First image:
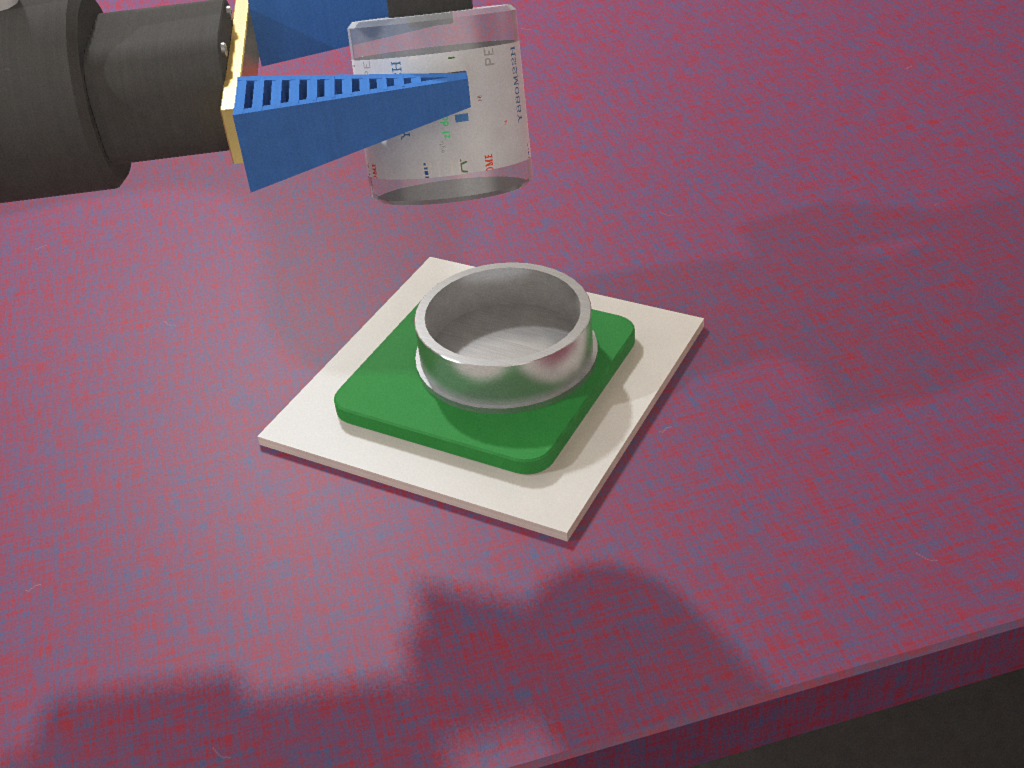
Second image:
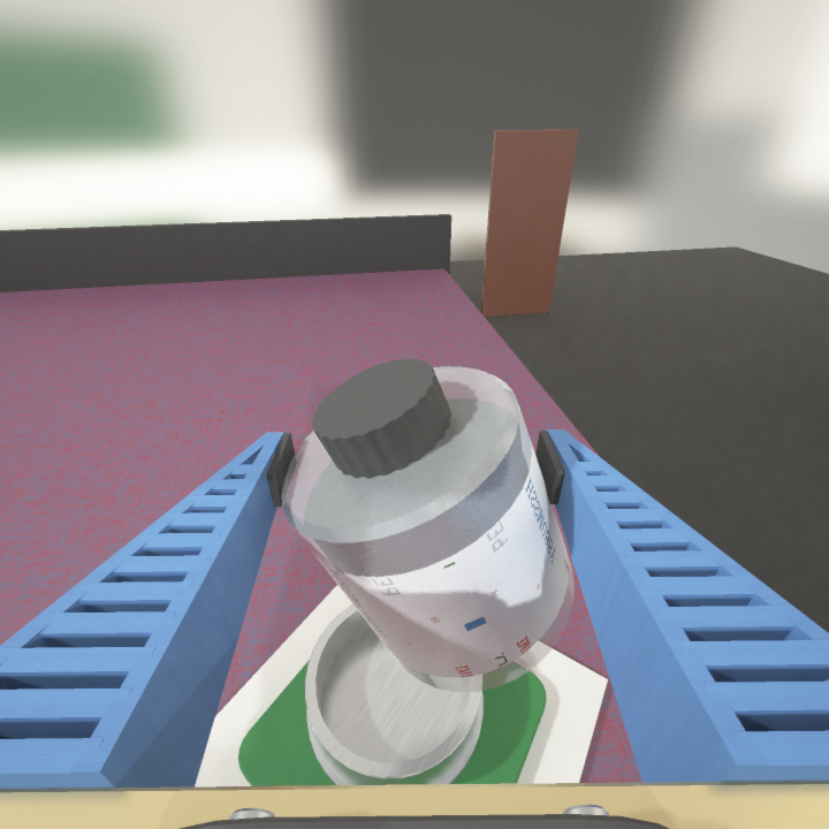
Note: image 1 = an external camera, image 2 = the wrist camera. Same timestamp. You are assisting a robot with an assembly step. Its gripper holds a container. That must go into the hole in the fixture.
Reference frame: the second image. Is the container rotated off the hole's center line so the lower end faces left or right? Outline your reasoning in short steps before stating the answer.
Lower end at (473, 588)
50 mm back along its center line: (416, 480)
If it were straight, that would be at (485, 471)
The difference has a component of 68.0 px left
At about 3.72 px/mm, that's 68.0 / 3.72 = 18.3 mm
Its upper end leans asin(18.3 / 50) = 21° that way, so its lower end points right
Answer: Right

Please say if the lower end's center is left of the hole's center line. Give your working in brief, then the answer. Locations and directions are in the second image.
Lower end at (473, 588), hole at (394, 669)
Gap along the axis ≈ 81.9 mm
Pushed straight in, it lands at (461, 708)
Its miss has a component of 67.8 px right
Scale that way ≈ 2.27 px/mm
Offset = 67.8 / 2.27 = 29.9 mm
Answer: No

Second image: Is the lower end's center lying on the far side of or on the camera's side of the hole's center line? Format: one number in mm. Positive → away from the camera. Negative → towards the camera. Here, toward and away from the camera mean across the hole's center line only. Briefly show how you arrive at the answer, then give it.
The second image: lower end at (473, 588), hole at (394, 669)
The first image: lower end at (452, 190), hole at (502, 311)
Let g be the gap along the axis, d the offset away from the second image's camera, and s the offset to the right in the second image
s ≈ 29.9 mm
In the second image it looks 20.1 mm out along the axis: 0.46 g + 0.88 d - 0.12 s = 20.1
In the first image it looks 49.2 mm out along the axis: 0.81 g + 0.01 d - 0.58 s = 49.2
Solving: g = 82.3 mm, d = -16.1 mm
Answer: -16.1
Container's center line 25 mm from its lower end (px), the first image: (444, 125)
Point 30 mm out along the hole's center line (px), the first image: (496, 255)
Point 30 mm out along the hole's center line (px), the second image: (391, 631)
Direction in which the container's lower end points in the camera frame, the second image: [0.37, 0.79, 0.49]
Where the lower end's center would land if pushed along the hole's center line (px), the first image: (472, 355)

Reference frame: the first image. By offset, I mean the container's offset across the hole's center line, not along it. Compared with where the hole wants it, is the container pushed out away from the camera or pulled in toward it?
Pulled in

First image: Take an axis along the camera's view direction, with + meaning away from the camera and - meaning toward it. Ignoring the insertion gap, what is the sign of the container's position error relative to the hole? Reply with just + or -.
-
